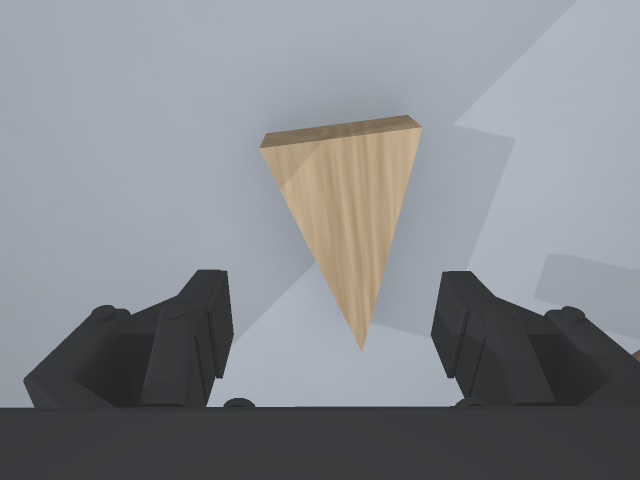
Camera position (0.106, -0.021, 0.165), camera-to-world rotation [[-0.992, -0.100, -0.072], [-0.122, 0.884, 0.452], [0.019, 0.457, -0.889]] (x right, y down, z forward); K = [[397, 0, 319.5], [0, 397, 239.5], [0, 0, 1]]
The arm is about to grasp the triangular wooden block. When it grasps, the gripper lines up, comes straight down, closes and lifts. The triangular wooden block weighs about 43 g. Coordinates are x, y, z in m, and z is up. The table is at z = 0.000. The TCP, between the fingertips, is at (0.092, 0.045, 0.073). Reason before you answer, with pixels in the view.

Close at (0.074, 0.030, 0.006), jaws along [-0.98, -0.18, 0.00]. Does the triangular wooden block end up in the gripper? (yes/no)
Open fingertips: (304, 185) and (442, 177)
Their height above the table: 0.006 m
Way in: a finger hits the triangular wooden block at (302, 227).
Answer: no
